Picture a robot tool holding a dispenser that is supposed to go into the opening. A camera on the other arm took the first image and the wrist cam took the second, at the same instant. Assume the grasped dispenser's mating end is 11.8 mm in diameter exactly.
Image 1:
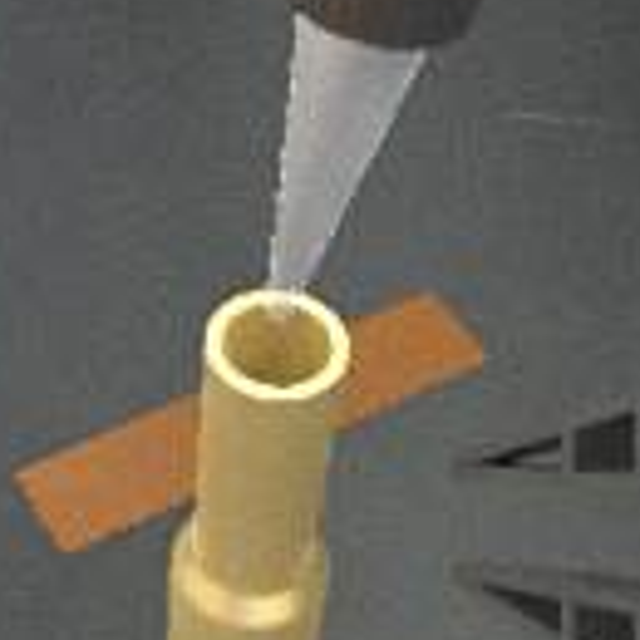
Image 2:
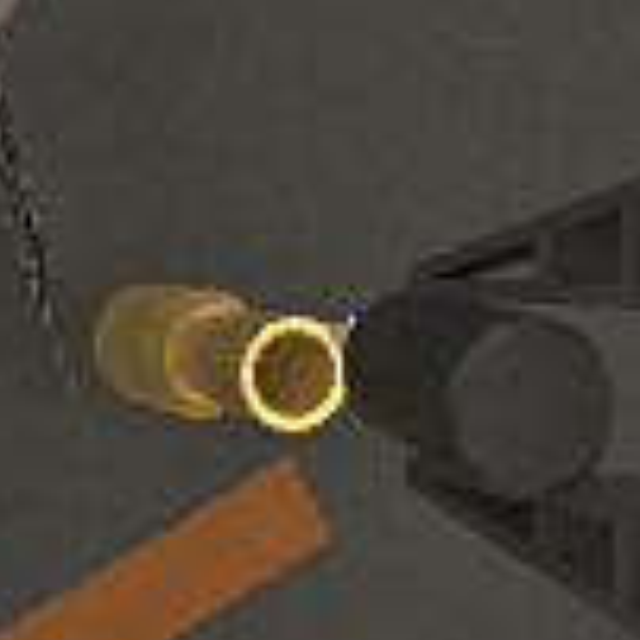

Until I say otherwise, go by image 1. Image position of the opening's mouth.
(277, 343)

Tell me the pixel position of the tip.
(277, 313)

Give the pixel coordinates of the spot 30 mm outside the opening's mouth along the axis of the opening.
(301, 134)

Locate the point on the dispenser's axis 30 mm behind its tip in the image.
(350, 71)

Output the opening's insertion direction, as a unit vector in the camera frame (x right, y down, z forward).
[-0.06, 0.62, 0.78]

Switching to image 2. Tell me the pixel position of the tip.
(334, 333)

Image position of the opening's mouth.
(294, 374)

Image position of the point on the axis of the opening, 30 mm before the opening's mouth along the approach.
(376, 391)

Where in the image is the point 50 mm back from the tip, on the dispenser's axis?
(442, 375)

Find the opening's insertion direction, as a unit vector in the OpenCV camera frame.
[-0.27, 0.00, 0.96]

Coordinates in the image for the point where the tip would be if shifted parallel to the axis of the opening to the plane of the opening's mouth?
(303, 328)

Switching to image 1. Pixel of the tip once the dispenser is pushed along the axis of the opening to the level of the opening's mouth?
(268, 388)

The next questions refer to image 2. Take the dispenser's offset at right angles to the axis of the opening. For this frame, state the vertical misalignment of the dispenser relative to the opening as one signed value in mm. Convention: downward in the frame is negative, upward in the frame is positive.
+6.5 mm

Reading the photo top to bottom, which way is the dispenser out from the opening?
Toward the top

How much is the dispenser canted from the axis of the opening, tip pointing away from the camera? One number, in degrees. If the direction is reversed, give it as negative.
7
